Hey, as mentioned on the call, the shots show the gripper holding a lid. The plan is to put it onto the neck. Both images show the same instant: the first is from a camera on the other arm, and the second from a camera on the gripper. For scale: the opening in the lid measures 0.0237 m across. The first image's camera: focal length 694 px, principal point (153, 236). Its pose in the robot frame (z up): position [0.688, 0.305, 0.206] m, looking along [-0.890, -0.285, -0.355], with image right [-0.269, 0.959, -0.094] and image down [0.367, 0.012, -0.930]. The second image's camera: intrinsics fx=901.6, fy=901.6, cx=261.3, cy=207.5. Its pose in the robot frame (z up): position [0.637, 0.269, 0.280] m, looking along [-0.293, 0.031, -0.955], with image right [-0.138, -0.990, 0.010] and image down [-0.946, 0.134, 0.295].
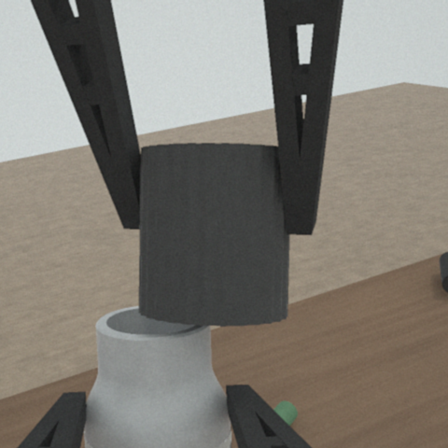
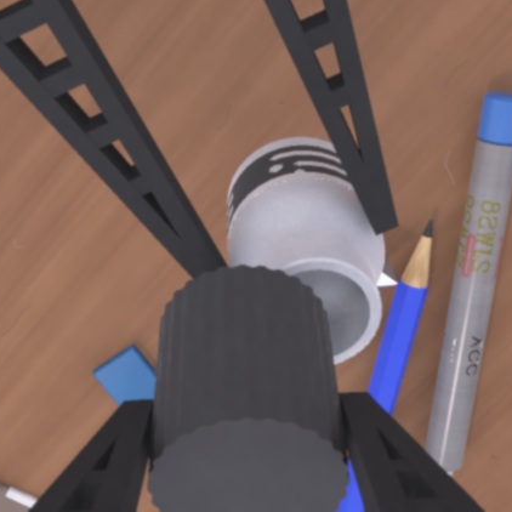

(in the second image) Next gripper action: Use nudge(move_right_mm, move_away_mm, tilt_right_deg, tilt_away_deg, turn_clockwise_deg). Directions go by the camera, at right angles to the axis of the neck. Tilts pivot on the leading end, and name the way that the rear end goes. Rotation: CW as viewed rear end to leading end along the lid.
nudge(11.8, 0.1, 1, -8, 0)
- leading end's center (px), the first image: (212, 313)
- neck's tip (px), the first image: (153, 319)
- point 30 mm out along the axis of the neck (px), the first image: (146, 163)
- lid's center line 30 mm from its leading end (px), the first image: (215, 151)
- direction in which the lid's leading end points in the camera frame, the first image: [-0.02, 1.00, 0.05]
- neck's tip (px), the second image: (315, 315)
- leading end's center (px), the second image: (244, 329)
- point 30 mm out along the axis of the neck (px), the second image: (335, 444)
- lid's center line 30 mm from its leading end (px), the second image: (249, 483)
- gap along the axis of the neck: 2.1 mm
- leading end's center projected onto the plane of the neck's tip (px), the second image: (244, 322)
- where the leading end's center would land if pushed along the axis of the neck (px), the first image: (212, 323)
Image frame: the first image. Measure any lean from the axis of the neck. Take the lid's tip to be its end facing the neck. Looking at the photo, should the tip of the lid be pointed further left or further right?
It should be pointed further right.
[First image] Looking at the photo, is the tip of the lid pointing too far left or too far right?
It's pointing too far left.
